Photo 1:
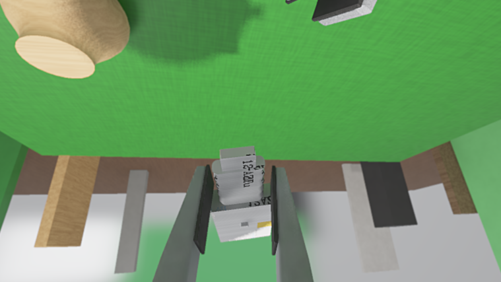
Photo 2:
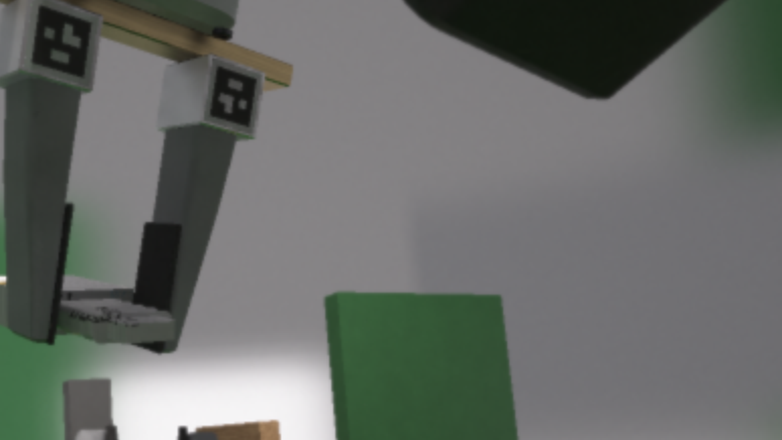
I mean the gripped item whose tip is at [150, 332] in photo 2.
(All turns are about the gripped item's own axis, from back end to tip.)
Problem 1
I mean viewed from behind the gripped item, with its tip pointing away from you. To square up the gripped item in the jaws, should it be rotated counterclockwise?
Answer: Yes
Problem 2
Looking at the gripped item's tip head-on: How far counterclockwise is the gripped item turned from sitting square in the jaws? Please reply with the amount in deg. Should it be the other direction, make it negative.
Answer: 9
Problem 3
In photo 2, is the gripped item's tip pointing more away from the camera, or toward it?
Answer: Toward
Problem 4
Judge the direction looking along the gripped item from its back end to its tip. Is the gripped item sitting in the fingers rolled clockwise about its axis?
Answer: Yes
